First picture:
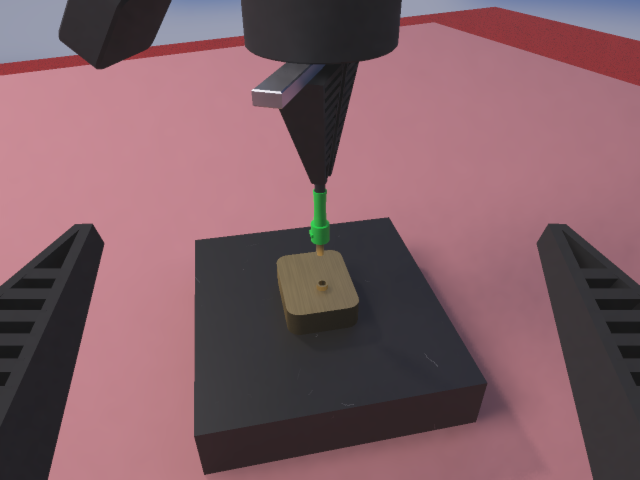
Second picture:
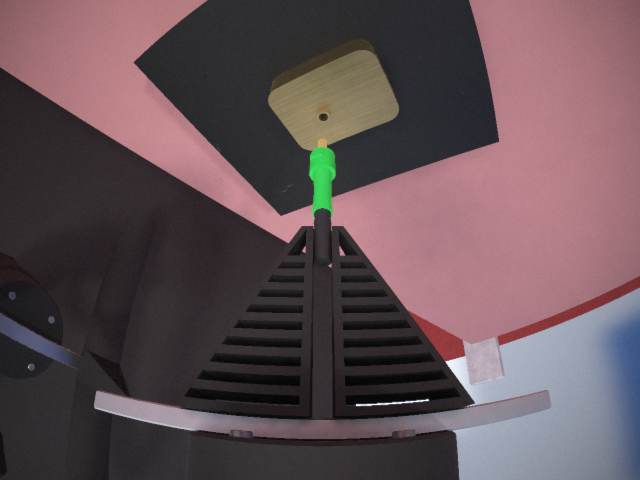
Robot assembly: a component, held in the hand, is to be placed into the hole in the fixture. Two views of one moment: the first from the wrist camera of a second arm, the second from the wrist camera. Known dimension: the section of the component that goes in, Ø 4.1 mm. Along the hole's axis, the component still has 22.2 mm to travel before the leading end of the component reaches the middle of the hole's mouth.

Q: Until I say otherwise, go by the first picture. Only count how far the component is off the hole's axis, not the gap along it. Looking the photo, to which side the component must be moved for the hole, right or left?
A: Right
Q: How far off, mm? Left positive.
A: 1.1 mm
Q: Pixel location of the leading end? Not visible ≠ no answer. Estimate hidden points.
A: (320, 254)
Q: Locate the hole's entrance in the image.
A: (322, 283)
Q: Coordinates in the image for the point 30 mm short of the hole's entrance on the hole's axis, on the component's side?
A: (322, 242)
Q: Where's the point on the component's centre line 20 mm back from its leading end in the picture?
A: (320, 225)
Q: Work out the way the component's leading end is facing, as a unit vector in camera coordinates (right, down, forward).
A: [0.00, 0.82, 0.58]
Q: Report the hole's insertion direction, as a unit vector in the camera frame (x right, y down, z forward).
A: [0.00, 0.82, 0.58]
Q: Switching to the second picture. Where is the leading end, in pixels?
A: (322, 142)
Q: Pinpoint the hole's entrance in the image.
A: (323, 117)
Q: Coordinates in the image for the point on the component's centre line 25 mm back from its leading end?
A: (322, 180)
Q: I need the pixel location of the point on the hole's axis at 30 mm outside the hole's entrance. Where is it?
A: (323, 154)
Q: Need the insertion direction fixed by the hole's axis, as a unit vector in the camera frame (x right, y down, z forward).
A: [0.00, -0.81, 0.59]
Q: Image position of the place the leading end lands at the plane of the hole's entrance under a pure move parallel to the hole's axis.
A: (322, 115)
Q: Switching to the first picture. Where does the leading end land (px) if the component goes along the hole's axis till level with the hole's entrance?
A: (320, 283)
